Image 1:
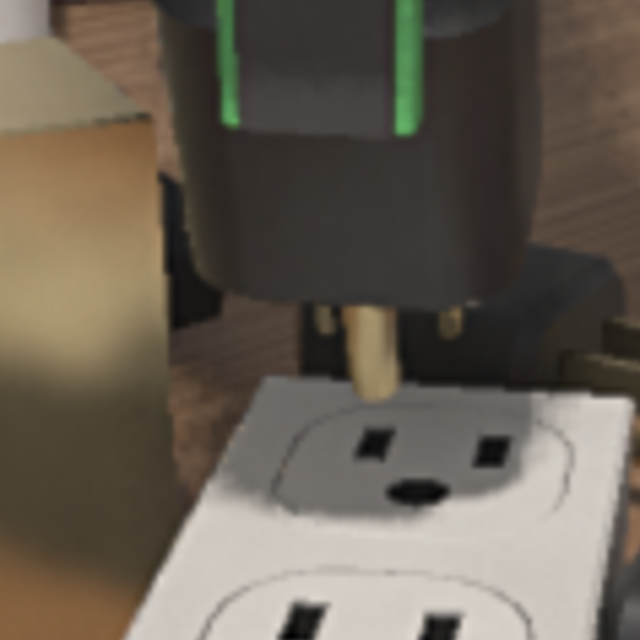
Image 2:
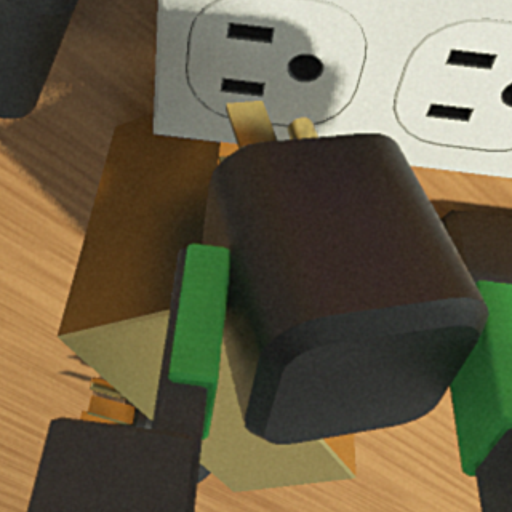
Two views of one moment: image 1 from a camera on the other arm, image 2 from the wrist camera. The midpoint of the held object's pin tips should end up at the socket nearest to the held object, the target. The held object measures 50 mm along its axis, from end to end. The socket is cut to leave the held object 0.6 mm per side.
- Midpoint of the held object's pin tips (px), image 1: [384, 351]
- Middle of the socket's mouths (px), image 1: [426, 468]
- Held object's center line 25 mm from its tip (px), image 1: [367, 151]
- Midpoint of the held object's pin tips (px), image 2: [267, 128]
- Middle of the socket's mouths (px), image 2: [273, 64]
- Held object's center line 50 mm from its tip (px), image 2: [367, 389]
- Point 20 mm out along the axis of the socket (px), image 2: [269, 137]
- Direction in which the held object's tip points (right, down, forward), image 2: [-0.20, -0.70, 0.69]
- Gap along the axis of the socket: 13.0 mm
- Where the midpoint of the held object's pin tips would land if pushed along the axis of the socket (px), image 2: [270, 82]
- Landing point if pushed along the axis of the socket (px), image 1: [386, 465]
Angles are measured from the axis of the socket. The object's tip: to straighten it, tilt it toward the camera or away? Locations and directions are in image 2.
Away, by 2°.
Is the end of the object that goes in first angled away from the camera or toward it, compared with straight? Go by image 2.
toward
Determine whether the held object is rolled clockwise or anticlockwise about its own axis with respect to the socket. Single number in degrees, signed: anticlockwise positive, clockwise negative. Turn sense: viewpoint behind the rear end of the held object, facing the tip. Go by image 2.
0
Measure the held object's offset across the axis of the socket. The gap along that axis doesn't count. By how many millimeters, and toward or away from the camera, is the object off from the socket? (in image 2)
4.3 mm away from the camera.
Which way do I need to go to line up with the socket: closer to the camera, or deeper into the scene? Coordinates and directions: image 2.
Closer to the camera.
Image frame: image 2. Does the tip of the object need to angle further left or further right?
Further right
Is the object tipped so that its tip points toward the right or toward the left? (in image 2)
Its tip points toward the left.
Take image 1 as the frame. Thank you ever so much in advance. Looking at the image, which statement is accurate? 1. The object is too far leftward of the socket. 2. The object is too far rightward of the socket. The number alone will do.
1
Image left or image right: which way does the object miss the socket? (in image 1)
Image left
